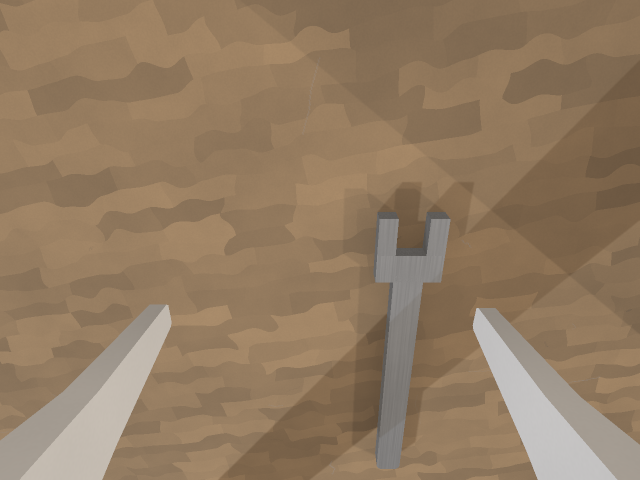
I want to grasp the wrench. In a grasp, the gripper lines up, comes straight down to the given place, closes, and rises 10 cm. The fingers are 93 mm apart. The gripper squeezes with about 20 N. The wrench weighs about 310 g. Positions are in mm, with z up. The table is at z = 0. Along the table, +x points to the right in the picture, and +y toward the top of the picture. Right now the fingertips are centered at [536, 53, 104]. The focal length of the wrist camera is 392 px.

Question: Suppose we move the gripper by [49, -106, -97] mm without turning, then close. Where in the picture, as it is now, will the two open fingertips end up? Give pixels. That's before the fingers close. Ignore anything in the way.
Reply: [326, 358] and [470, 359]

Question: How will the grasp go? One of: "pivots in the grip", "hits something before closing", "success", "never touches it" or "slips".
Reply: success

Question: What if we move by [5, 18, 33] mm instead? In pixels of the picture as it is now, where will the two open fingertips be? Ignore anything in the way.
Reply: [122, 338] and [567, 343]

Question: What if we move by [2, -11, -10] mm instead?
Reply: [189, 323] and [463, 326]

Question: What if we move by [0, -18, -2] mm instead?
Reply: [181, 353] and [463, 356]
